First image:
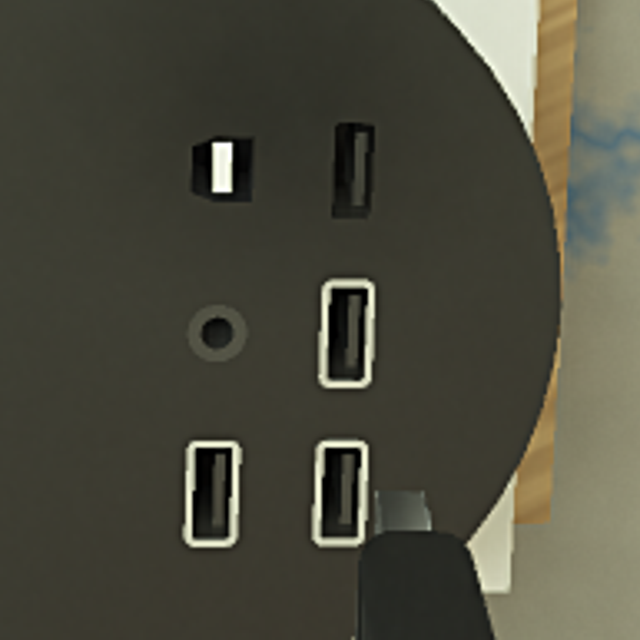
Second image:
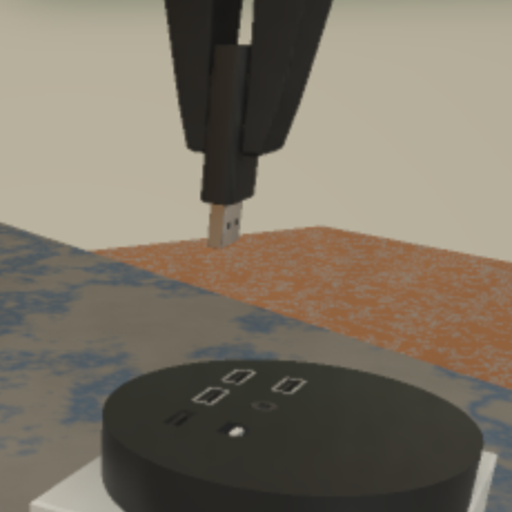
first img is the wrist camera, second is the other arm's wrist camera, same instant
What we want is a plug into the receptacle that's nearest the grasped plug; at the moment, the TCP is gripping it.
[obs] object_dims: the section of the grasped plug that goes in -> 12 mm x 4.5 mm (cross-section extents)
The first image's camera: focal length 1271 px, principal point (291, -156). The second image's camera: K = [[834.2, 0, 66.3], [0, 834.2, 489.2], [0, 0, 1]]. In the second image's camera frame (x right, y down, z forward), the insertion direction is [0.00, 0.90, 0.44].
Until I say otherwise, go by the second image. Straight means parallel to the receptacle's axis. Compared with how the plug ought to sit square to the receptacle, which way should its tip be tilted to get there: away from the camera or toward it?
Toward it
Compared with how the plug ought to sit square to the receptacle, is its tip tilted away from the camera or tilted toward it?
Away from the camera
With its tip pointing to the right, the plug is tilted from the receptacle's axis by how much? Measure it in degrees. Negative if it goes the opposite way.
-1
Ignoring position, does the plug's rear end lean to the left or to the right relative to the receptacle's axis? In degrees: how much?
right, 1 degree
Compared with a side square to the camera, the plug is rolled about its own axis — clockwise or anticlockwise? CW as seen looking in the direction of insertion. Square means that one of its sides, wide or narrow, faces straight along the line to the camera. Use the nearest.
clockwise
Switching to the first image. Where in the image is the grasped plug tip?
(397, 552)
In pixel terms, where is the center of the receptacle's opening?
(346, 333)
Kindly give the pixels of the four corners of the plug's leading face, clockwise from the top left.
(376, 489), (424, 490), (419, 616), (371, 615)
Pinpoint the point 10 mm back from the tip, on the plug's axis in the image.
(409, 620)
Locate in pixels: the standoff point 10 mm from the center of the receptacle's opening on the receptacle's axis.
(355, 371)
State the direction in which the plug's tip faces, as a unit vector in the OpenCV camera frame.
[-0.02, -0.03, 1.00]
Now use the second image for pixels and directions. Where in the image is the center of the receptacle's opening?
(211, 395)
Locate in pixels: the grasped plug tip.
(222, 243)
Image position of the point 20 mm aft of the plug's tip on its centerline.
(230, 167)
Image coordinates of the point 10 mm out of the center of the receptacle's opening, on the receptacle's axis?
(213, 363)
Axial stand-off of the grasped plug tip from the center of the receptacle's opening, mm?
44.8 mm
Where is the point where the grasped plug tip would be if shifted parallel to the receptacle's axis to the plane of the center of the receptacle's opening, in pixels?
(211, 395)
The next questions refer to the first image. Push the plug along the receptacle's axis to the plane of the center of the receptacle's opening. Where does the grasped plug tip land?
(346, 333)
